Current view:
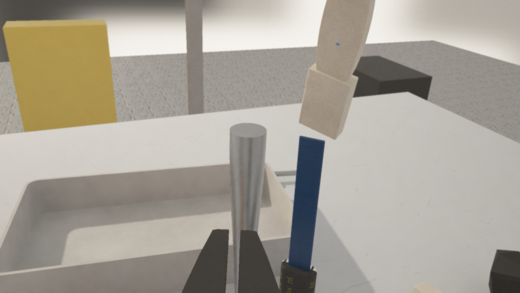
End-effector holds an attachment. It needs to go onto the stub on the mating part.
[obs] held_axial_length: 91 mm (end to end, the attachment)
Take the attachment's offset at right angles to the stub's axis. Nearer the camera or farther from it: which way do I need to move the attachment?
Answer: Farther from it.
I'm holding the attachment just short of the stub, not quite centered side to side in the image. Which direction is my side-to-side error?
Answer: Rightward.
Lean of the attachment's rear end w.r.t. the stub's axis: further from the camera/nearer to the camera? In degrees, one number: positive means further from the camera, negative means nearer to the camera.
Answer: -16
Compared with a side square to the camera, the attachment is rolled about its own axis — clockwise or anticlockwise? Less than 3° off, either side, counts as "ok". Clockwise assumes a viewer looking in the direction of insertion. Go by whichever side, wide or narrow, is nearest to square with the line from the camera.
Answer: Clockwise
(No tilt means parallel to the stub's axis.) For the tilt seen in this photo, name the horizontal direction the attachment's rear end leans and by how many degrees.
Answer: Right, 6°
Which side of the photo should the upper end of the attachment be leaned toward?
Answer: The left.
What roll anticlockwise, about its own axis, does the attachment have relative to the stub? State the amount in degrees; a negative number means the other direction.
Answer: -9
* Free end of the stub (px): (312, 138)
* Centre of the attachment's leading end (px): (320, 127)
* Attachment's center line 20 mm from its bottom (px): (332, 76)
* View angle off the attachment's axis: 52°
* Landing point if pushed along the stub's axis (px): (318, 143)
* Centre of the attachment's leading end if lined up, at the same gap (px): (313, 122)
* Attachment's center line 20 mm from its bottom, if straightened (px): (326, 68)
